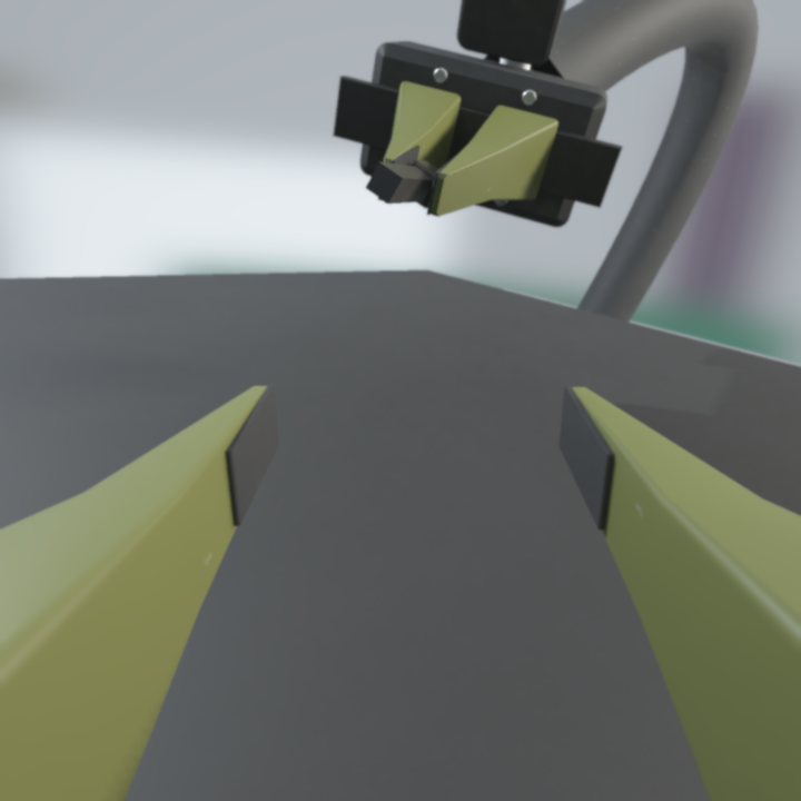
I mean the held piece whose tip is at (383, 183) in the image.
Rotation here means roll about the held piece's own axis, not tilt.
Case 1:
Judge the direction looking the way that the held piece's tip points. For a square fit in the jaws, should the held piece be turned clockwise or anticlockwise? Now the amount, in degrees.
clockwise, 18 degrees
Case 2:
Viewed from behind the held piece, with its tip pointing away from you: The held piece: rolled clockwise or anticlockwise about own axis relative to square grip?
anticlockwise
